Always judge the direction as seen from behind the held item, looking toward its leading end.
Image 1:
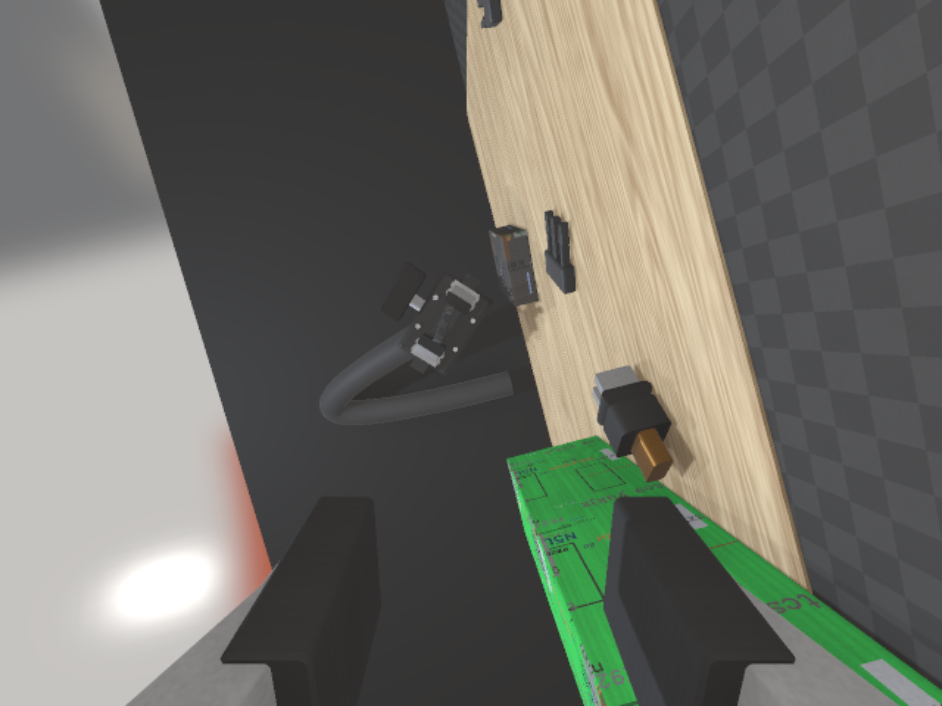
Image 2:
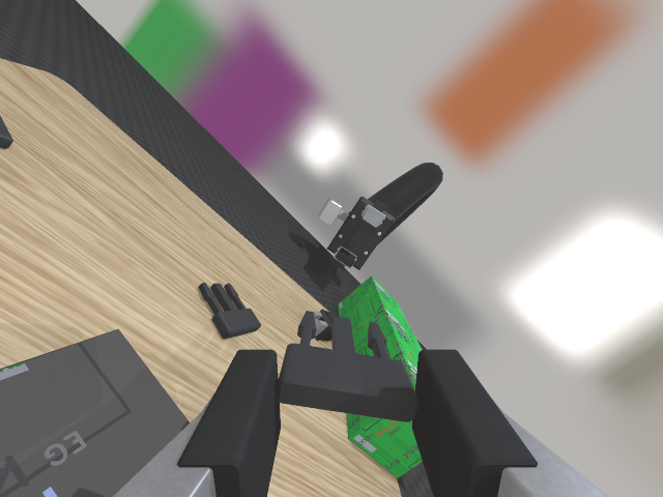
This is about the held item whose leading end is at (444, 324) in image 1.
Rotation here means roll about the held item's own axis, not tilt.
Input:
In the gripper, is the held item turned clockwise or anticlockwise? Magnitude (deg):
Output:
clockwise, 10.8°

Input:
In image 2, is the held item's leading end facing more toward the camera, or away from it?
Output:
away
